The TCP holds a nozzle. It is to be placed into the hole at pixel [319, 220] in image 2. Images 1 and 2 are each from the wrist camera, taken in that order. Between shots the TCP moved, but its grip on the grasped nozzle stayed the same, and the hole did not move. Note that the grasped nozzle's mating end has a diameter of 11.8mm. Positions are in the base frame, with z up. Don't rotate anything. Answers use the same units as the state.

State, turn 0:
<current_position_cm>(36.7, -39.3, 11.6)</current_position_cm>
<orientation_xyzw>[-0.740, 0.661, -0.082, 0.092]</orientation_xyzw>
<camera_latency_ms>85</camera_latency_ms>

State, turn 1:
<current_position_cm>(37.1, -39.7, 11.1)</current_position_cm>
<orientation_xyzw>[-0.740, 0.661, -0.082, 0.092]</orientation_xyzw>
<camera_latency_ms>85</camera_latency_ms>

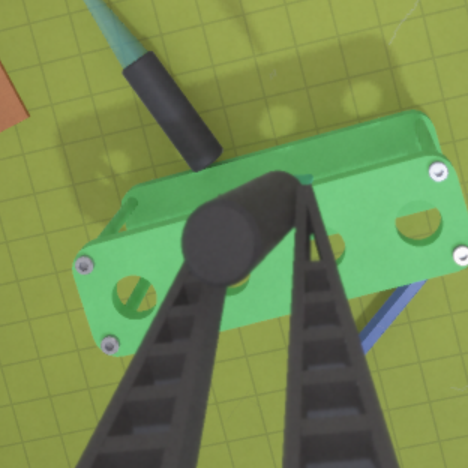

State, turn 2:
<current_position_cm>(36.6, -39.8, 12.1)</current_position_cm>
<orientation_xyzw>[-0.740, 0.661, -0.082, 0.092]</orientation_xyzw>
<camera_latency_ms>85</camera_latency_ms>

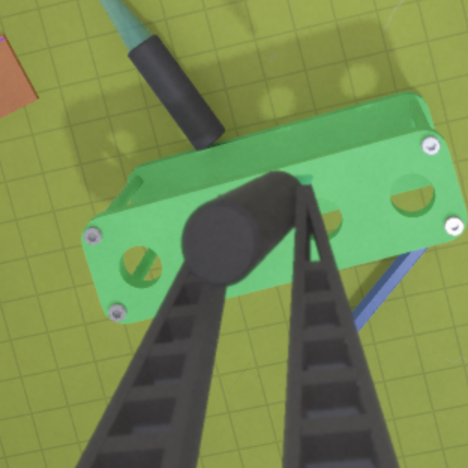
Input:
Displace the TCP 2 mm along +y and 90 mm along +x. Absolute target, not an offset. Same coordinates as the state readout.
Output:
(45.6, -39.6, 12.1)

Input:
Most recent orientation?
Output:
[-0.740, 0.661, -0.082, 0.092]
